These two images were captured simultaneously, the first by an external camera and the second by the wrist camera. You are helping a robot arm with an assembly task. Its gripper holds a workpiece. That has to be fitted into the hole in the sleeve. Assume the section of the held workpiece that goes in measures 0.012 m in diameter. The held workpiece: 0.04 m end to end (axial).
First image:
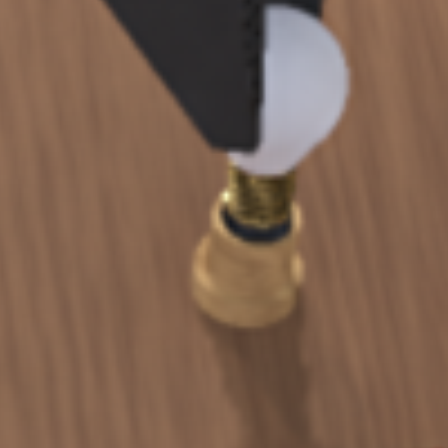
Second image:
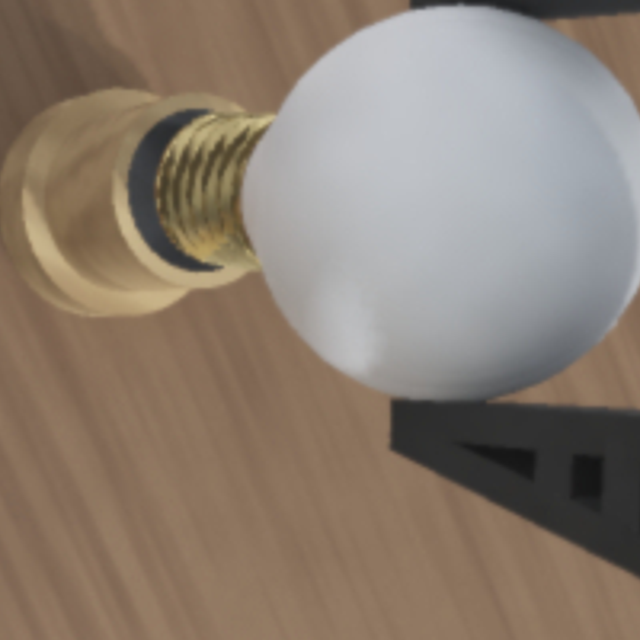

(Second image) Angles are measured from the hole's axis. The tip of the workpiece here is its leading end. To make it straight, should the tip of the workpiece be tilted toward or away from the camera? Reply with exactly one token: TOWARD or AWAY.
AWAY

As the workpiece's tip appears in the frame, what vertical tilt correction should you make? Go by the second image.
Tip tilted down

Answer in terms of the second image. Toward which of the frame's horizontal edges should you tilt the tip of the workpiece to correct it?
Toward the bottom edge
